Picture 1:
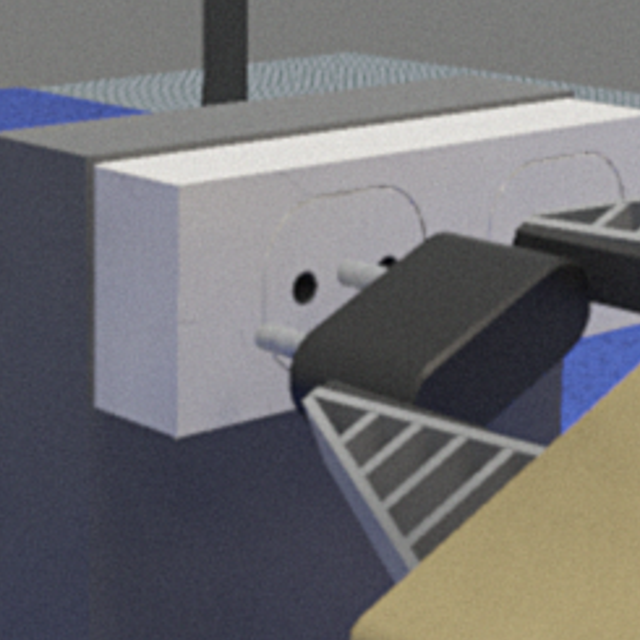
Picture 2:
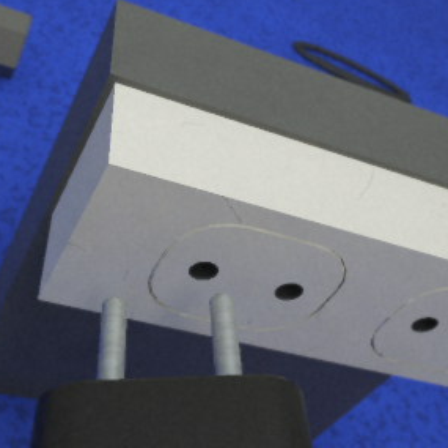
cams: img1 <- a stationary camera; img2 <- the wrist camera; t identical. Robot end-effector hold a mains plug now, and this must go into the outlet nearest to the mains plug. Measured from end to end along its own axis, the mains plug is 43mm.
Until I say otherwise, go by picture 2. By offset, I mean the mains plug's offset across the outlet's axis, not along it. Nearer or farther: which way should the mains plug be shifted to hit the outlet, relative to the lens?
Farther

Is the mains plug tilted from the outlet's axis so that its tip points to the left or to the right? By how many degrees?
0°

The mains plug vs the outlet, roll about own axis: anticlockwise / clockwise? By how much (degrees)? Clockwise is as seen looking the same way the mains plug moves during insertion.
anticlockwise, 24°

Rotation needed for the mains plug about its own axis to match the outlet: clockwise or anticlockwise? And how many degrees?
clockwise, 24°

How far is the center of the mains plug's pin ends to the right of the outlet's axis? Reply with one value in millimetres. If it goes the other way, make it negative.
-15

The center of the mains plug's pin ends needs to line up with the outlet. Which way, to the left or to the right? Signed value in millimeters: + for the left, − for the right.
-15
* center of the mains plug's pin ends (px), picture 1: (304,303)
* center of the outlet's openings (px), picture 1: (346,279)
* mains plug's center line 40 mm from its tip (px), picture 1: (489,354)
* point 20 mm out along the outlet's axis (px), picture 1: (432,302)
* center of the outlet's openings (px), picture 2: (247,281)
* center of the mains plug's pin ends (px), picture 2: (168,300)
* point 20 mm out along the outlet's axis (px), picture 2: (261,383)
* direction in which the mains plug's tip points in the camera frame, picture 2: [-0.04, -0.60, 0.80]
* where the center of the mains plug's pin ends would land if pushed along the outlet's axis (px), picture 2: (167,261)
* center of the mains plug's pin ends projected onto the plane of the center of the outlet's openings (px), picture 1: (269,293)
